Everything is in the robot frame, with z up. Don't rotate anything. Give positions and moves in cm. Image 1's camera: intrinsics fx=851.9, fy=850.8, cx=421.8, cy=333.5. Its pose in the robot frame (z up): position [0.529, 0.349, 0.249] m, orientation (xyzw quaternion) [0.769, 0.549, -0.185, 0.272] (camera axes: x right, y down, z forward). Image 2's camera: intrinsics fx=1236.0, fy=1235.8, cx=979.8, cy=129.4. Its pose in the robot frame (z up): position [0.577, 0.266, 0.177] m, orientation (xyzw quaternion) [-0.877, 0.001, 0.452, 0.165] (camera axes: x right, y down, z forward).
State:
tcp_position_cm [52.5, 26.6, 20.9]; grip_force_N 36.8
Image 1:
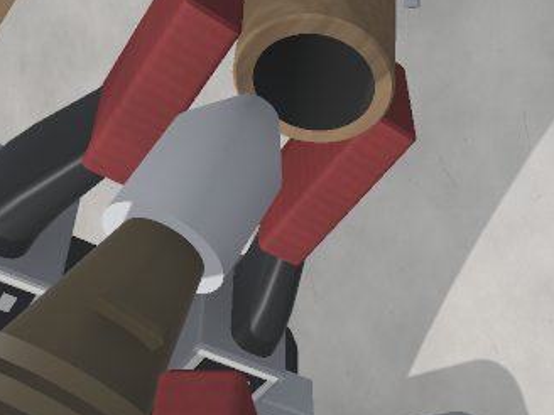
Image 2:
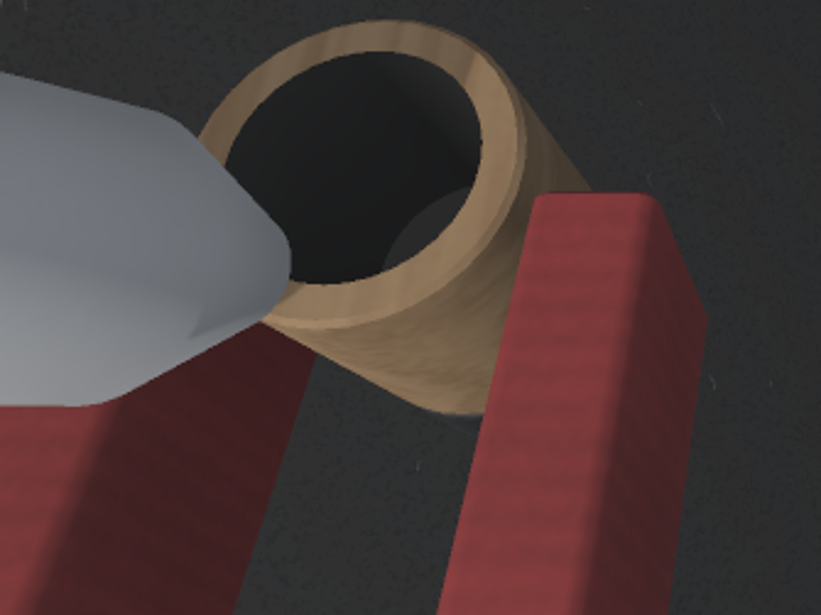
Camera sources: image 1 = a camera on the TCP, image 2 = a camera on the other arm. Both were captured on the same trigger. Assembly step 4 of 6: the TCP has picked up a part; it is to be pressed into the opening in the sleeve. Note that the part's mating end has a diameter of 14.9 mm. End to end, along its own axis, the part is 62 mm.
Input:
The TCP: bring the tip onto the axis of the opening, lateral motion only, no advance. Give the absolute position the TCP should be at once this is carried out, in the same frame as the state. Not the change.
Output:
[52.6, 27.4, 20.6]
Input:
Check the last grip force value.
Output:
36.8 N
